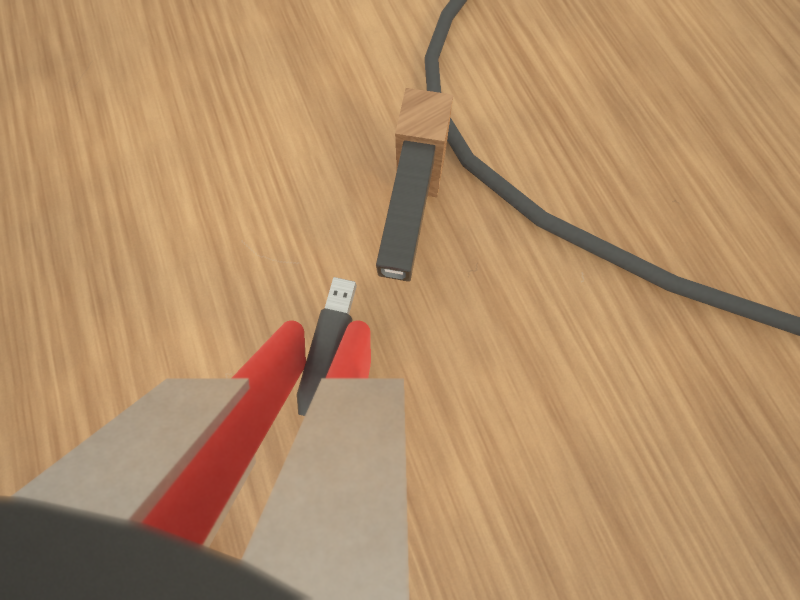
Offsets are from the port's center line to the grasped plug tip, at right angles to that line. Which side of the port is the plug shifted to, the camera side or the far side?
The far side, 10.8 mm.

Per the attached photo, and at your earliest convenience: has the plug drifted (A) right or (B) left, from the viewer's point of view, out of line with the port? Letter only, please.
B

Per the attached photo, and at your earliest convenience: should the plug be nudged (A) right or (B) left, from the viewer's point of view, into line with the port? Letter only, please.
A

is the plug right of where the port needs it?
no

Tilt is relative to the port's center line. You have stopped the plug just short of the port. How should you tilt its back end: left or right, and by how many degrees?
Right, 2°

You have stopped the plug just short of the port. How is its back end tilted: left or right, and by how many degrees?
Left, 2°
